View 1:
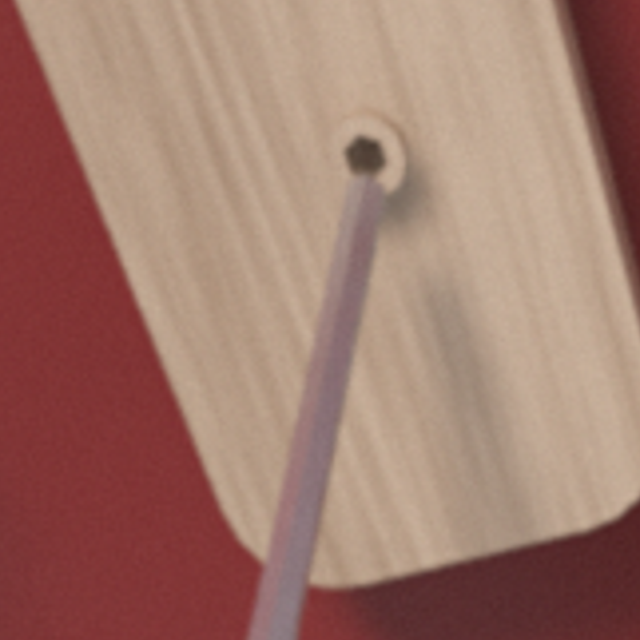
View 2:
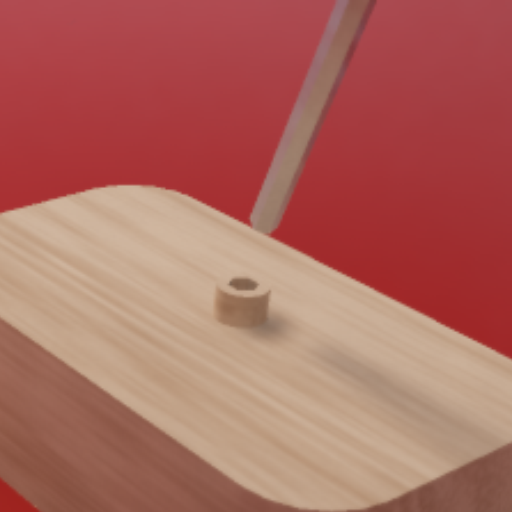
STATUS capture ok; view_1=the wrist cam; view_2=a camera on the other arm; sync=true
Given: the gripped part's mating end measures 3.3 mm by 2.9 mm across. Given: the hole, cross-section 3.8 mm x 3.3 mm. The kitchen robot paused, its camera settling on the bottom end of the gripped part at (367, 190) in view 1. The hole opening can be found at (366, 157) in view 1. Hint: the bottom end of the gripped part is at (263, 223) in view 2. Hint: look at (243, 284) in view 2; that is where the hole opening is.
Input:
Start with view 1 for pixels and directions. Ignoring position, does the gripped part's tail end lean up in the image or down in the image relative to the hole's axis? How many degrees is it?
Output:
Down, 29°
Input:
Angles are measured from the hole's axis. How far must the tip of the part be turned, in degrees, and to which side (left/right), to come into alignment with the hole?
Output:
7 degrees, left
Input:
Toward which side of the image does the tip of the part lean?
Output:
Right
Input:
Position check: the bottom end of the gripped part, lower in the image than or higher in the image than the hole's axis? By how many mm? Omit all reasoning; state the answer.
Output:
Lower, 1.3 mm
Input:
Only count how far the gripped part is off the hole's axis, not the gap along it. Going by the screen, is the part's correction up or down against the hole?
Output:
The correction is up on the screen.
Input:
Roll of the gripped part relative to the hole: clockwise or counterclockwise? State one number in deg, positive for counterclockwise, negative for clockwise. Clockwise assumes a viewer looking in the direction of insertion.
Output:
-19
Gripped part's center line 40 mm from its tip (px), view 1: (288, 565)
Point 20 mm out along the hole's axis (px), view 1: (338, 200)
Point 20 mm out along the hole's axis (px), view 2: (264, 113)
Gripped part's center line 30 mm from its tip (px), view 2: (348, 20)
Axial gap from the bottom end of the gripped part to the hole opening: 7.9 mm
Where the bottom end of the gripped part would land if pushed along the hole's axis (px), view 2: (254, 287)
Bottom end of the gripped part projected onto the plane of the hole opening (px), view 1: (377, 174)
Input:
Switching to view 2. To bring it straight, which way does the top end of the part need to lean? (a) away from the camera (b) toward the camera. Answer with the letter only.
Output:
a
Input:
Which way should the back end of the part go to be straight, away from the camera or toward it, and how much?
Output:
Away from the camera, 28 degrees.
